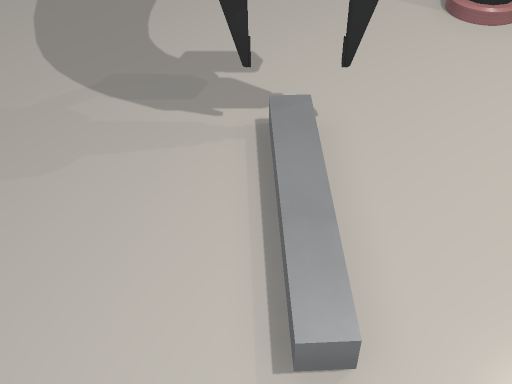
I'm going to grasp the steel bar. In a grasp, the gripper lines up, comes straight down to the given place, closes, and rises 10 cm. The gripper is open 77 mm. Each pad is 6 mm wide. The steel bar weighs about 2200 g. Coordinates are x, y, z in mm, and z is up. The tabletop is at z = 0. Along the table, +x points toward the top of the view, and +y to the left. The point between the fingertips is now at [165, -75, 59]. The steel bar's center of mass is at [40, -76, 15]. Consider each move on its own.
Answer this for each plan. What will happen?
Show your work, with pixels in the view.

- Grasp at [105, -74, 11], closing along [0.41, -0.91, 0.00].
Open fingertips: [254, 167] and [337, 142]
Their height above the table: 11 mm
Way in: clear.
The fingers overlap it by 19 mm from their tips.
Width at the pads: 42 mm
Once gripped, the pads press on it about 20° from head-on.
Weight: about 2200 g
Center of mass: [303, 205], 64 mm horizontally from the middle of where it's gripped
That's more twist than the pads can resist.
Answer: It swings in the fingers, since they grip too far from its center of mass.

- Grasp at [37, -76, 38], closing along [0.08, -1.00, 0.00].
Open fingertips: [251, 188] and [359, 181]
Their height above the table: 38 mm
Way in: clear.
Between the pads: nothing. They close 8 mm short of it.
Answer: The fingers miss it, and close on air.
